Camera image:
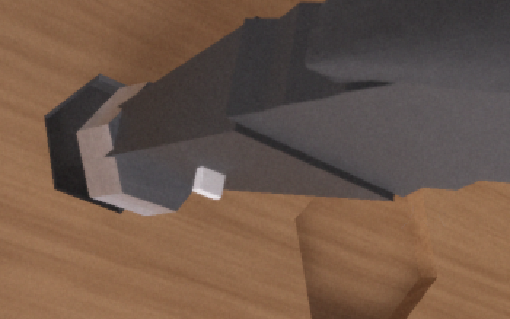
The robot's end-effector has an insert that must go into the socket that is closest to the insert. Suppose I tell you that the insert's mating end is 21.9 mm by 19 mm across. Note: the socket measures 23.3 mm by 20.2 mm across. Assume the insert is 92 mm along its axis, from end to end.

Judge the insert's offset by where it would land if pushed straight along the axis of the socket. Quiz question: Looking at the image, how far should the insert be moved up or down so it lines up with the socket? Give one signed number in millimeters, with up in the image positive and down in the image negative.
+2.4 mm
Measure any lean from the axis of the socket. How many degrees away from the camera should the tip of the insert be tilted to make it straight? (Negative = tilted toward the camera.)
12°
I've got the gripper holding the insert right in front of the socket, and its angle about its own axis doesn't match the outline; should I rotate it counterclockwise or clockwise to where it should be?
Rotate it 5° clockwise.
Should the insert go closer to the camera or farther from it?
Farther
